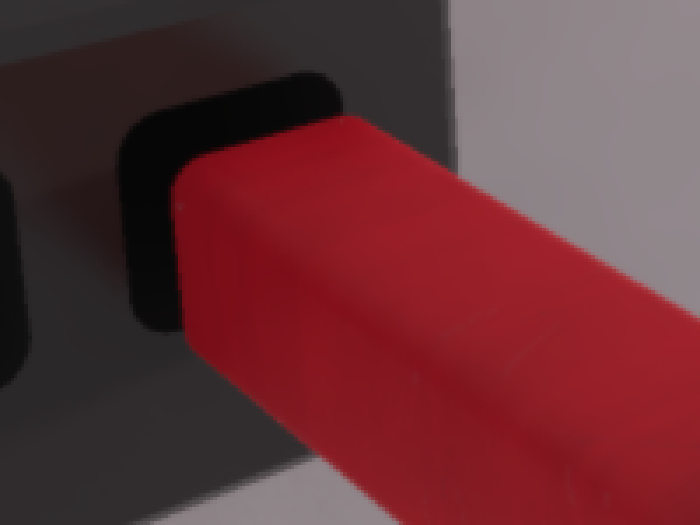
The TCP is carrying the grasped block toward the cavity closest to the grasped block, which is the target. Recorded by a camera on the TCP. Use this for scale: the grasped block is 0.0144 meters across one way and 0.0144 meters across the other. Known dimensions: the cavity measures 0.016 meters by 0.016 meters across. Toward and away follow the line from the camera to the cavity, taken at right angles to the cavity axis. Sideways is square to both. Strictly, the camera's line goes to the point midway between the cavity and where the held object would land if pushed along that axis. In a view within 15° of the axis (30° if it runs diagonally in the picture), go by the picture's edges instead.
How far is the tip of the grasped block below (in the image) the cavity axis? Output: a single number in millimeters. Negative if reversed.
0.2
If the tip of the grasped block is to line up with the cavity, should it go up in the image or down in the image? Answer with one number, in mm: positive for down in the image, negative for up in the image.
-0.2
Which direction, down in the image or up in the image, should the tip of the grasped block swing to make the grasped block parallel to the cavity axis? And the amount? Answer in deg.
0°
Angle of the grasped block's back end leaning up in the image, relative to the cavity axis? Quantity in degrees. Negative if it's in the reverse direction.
0
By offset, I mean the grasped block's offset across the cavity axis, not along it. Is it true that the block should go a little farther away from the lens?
No
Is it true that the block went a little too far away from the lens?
Yes
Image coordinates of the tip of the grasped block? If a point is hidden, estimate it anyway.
(278, 232)
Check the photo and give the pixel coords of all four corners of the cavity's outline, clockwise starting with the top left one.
(111, 122), (340, 61), (355, 272), (134, 347)
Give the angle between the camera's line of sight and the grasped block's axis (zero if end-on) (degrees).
34°
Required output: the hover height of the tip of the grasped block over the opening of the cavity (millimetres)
2.4 mm
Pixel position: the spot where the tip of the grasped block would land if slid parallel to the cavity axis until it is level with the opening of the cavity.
(262, 220)
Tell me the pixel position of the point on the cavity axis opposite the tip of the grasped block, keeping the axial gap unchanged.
(255, 212)
